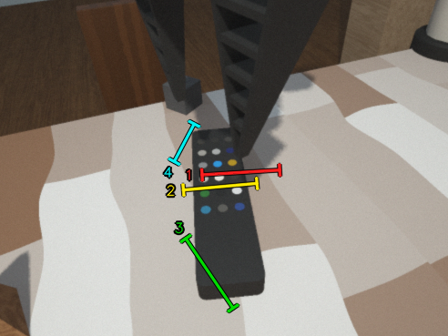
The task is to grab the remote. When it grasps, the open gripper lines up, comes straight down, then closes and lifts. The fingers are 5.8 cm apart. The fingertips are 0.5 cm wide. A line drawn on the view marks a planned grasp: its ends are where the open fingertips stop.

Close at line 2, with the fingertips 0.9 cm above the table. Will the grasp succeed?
Yes
